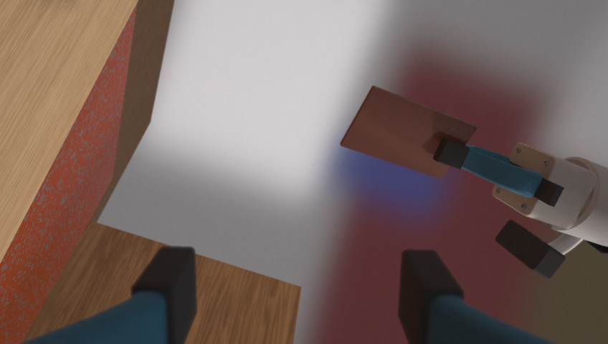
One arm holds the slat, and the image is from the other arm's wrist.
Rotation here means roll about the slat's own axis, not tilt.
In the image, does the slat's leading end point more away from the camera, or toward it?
toward
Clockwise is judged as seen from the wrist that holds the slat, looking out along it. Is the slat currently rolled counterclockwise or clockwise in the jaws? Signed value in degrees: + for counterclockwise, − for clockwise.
17
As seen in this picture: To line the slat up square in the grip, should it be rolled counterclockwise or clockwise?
counterclockwise
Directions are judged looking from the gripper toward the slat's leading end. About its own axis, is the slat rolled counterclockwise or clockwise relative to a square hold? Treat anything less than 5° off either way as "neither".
counterclockwise
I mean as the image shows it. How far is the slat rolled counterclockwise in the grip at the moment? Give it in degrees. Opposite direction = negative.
-17
